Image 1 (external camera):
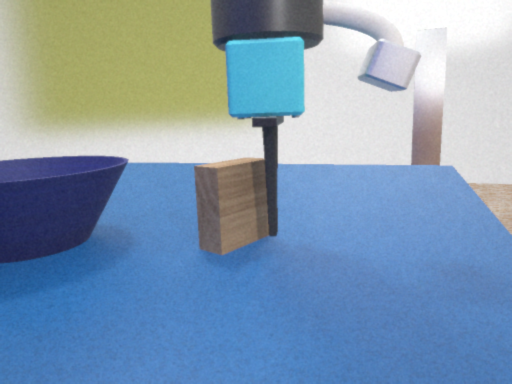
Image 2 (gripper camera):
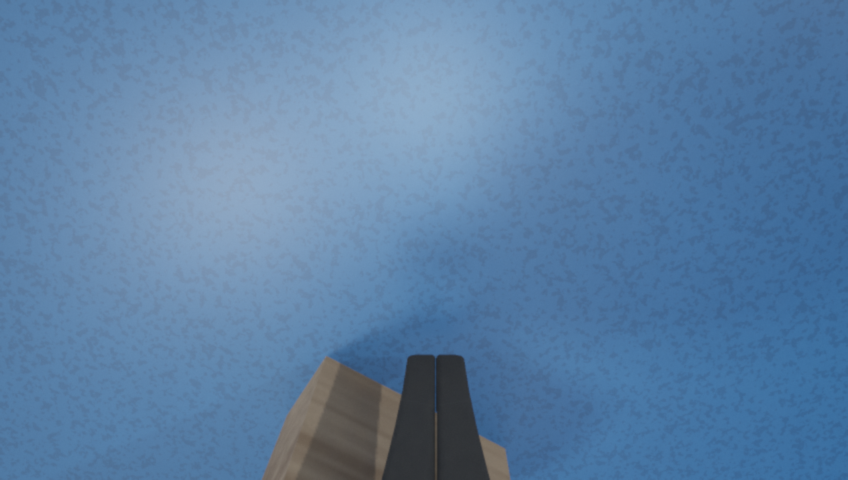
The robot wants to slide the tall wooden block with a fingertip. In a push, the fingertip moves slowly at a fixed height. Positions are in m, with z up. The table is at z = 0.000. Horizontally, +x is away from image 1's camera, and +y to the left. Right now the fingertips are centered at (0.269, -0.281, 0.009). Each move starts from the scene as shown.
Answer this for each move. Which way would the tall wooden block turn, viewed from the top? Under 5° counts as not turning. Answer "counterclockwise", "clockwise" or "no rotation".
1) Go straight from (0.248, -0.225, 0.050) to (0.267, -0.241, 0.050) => no rotation
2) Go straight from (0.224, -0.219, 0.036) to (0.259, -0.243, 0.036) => no rotation
